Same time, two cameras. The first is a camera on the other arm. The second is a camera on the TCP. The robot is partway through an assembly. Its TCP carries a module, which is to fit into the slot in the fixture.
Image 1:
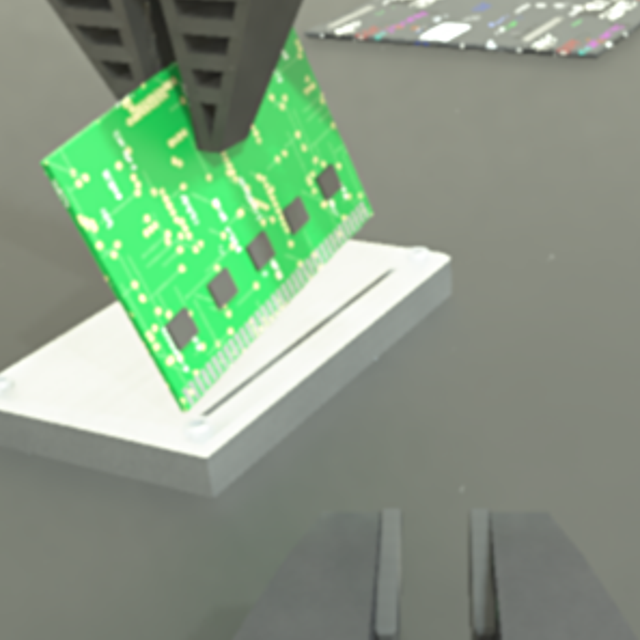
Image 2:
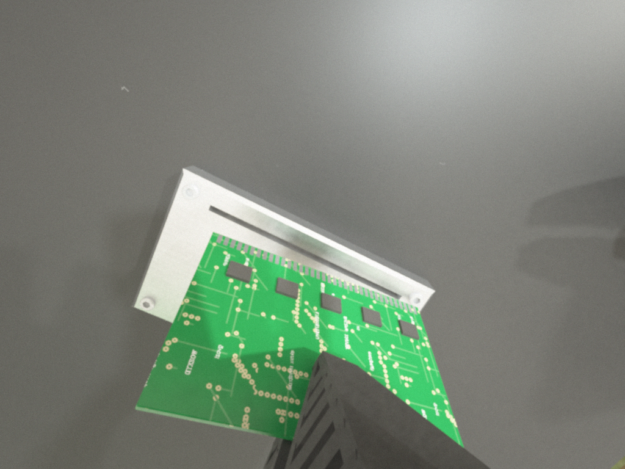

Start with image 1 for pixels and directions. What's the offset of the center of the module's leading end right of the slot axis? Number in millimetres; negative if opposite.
-4
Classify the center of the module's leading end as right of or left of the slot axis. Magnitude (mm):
Left, 4 mm
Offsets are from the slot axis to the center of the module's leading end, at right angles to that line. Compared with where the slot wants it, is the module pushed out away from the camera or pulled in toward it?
Pulled in
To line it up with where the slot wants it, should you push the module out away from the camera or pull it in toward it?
Push out
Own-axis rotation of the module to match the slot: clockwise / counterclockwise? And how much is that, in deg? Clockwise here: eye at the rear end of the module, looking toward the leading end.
0°
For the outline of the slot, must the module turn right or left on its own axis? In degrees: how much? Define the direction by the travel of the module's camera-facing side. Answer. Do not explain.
0°
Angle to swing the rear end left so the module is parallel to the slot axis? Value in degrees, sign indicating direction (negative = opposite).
-18
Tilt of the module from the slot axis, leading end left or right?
Right
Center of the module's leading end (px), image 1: x=285, y=304
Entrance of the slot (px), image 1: x=308, y=335
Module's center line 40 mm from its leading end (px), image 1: x=193, y=114
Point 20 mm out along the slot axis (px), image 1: x=297, y=241
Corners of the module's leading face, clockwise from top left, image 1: x=364, y=218, x=370, y=217, x=192, y=407, x=186, y=408
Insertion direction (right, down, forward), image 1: [0.05, 0.82, 0.58]
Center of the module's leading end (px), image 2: x=324, y=274
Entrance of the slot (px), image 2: x=309, y=254
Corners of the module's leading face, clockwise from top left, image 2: x=218, y=233, x=414, y=305, x=411, y=308, x=216, y=236
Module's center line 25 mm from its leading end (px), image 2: x=326, y=341
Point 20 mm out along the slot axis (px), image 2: x=307, y=281
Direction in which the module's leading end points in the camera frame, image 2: [0.00, -0.60, 0.80]
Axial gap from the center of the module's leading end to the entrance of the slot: 9 mm
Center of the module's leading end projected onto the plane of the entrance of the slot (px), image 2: x=324, y=263
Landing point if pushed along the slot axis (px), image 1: x=290, y=346
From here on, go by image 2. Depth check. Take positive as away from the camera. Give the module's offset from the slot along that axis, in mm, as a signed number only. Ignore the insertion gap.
+3
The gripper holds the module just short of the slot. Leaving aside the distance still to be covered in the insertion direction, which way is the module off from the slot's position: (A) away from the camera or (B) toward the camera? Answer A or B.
A
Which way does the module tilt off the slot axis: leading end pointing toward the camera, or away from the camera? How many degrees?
Toward, 18°
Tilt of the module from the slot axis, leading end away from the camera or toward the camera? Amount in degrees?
Toward, 18°
